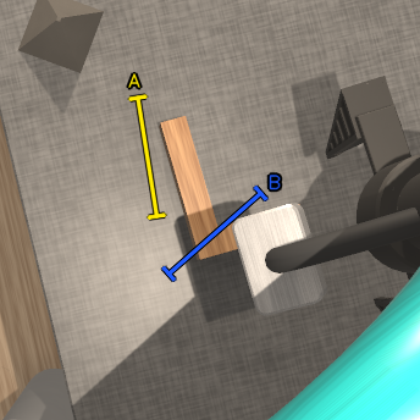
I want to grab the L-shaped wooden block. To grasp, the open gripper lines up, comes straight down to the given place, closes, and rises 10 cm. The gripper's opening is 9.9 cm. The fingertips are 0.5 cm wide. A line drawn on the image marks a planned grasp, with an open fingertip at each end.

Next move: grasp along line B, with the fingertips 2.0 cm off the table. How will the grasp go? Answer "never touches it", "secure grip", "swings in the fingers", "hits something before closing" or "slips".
secure grip
